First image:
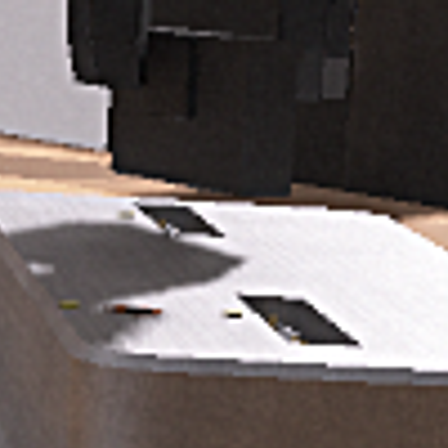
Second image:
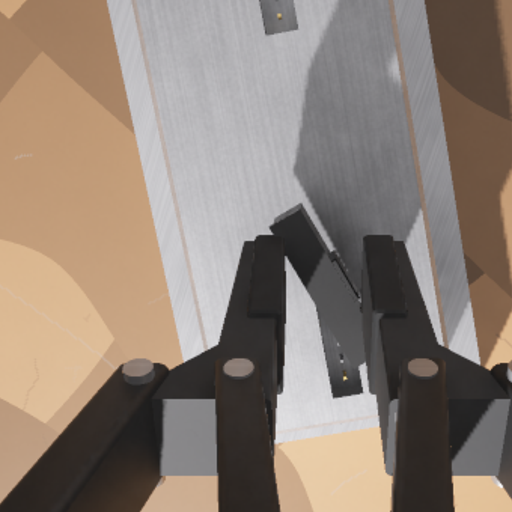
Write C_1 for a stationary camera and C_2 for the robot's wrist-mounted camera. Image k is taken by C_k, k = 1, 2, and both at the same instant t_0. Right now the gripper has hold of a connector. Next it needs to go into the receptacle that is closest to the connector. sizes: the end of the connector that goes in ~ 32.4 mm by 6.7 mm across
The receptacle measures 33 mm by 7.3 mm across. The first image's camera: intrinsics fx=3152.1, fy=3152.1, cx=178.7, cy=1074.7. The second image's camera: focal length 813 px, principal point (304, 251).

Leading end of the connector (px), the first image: (197, 185)
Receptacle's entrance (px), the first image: (177, 219)
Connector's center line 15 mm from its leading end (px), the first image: (204, 52)
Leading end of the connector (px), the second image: (325, 272)
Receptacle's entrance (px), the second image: (335, 328)
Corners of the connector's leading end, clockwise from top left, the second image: (274, 217), (301, 202), (374, 326), (348, 340)
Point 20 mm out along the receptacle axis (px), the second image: (337, 353)
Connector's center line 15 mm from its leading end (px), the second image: (327, 288)
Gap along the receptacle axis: 5.6 mm
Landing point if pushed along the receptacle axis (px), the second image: (325, 268)
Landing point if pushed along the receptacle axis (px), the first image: (193, 233)
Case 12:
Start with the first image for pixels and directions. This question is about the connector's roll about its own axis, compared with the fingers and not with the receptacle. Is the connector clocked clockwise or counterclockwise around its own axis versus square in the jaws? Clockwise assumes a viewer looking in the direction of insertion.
Counterclockwise
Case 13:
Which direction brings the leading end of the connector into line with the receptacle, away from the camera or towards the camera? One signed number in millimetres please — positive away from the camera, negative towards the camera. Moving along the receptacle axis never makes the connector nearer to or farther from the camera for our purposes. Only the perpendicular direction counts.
14.2
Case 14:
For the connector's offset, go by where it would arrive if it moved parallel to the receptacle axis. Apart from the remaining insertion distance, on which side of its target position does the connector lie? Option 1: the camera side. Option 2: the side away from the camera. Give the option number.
1
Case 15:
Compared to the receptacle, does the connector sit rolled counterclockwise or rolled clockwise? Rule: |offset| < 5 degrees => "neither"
Counterclockwise
